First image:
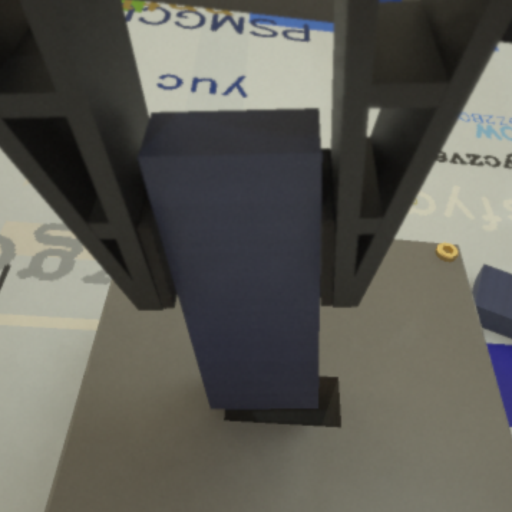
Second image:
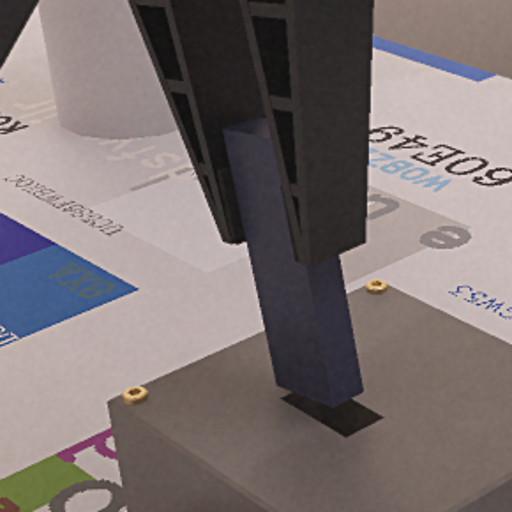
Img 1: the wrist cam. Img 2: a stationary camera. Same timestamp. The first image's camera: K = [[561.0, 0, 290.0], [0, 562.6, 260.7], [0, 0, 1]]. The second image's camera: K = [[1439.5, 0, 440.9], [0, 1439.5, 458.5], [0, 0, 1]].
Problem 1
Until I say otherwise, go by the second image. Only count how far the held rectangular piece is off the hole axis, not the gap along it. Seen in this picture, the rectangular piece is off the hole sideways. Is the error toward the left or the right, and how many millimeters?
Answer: Toward the left, 2.7 mm
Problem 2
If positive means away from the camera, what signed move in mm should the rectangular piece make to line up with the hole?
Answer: -3.7 mm
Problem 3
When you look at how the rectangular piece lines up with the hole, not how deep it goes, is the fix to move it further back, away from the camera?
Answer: No
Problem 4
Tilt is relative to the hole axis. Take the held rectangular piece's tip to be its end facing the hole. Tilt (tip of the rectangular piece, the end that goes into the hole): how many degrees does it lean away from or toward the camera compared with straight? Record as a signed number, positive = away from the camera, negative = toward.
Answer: -6.6°
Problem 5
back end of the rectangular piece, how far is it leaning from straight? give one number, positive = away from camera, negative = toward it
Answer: +6.6°
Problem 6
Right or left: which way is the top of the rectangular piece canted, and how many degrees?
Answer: Left, 5.7 degrees
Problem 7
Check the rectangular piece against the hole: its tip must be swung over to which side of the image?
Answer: Left
